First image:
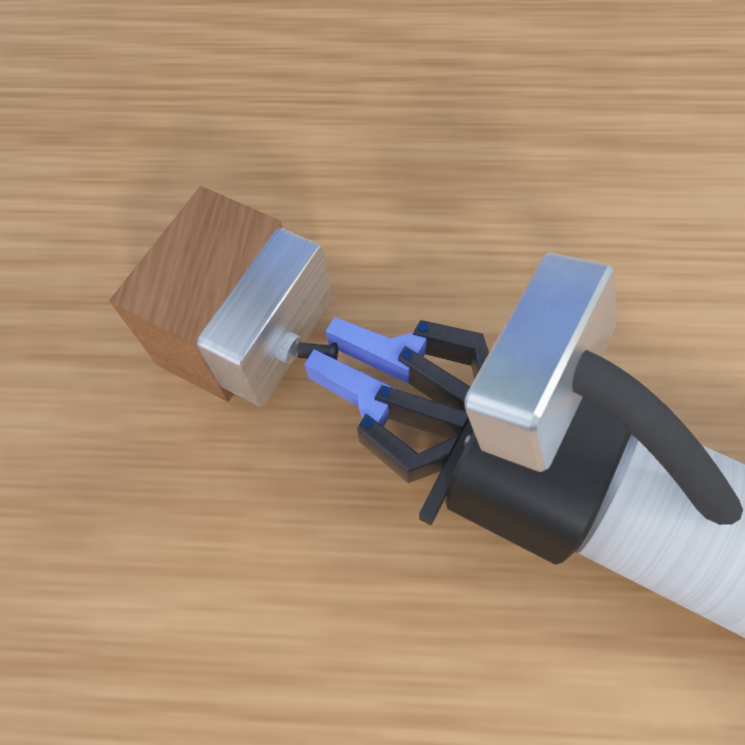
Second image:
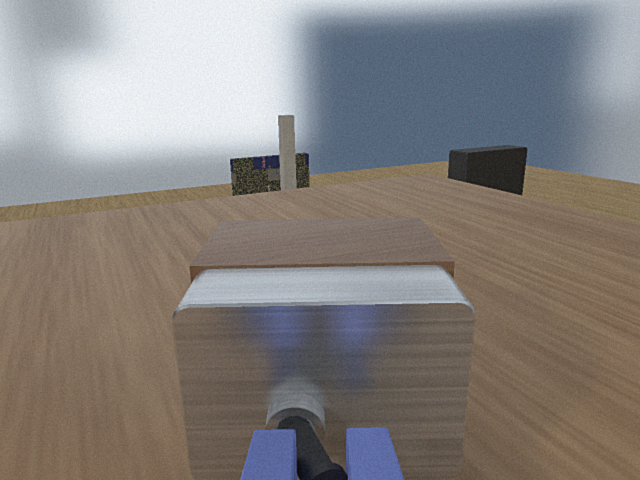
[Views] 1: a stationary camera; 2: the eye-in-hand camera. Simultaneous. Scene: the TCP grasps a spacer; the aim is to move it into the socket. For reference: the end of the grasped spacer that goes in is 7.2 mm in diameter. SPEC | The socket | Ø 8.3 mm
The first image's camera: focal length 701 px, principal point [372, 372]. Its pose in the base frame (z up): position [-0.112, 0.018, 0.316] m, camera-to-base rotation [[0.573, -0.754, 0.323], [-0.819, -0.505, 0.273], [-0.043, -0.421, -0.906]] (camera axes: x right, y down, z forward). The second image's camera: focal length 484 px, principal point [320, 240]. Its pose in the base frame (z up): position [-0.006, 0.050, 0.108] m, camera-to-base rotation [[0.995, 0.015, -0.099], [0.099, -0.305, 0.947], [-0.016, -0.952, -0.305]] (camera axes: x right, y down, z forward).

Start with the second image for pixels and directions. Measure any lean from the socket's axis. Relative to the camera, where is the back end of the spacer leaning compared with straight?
Toward the camera
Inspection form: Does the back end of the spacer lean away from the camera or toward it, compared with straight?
The back end leans 3° toward the camera.
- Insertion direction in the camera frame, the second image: [-0.01, -0.30, 0.95]
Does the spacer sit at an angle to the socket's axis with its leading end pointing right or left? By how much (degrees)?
Left, 21 degrees
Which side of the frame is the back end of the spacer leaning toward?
Right
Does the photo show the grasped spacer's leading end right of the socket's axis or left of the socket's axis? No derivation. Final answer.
Right
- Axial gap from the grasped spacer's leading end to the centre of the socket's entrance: 2.3 mm
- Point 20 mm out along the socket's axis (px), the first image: [332, 368]
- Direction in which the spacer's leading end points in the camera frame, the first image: [-0.99, -0.10, 0.12]
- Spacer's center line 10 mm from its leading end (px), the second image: [313, 467]
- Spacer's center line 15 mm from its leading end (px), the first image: [331, 353]
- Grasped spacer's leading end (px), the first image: [299, 350]
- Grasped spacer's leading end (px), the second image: [297, 436]
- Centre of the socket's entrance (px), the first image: [294, 350]
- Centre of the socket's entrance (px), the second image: [294, 432]
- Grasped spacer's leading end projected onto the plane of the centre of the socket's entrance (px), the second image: [298, 429]
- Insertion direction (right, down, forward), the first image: [-0.88, -0.42, 0.24]
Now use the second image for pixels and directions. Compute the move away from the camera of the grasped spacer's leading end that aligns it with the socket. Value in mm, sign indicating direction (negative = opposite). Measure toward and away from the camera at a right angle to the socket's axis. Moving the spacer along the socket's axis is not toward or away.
1.0
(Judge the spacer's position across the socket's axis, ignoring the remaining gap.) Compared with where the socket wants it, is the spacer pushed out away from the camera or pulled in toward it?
Pulled in
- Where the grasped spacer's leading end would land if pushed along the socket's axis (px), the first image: [294, 348]
